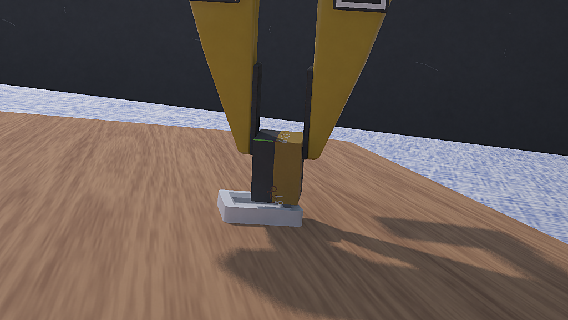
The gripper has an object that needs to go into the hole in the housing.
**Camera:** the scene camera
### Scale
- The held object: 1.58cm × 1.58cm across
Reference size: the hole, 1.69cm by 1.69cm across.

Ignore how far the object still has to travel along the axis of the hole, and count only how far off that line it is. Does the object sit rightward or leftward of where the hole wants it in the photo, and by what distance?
Rightward, 5.9 mm

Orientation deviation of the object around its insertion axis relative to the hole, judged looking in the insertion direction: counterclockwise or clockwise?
clockwise

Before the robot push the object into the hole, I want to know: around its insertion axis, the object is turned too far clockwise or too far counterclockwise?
Too far clockwise

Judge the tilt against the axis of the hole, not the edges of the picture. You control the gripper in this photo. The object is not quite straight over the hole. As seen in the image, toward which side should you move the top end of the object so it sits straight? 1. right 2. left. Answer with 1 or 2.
1

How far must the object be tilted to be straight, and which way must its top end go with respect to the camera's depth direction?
7 degrees, top end away from the camera

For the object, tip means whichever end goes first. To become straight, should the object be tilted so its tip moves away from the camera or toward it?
It should be tilted so its tip moves toward the camera.

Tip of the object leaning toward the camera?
No
